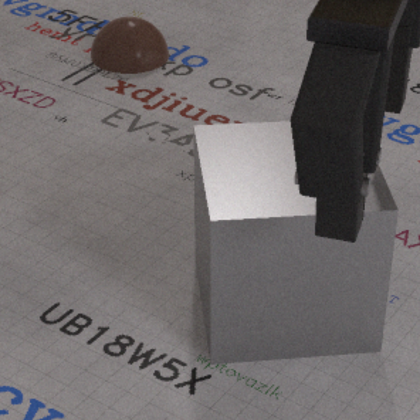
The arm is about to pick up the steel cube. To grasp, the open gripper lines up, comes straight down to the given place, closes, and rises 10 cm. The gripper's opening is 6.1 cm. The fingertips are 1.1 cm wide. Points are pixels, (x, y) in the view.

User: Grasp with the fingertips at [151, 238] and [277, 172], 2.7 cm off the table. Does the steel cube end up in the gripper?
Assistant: No
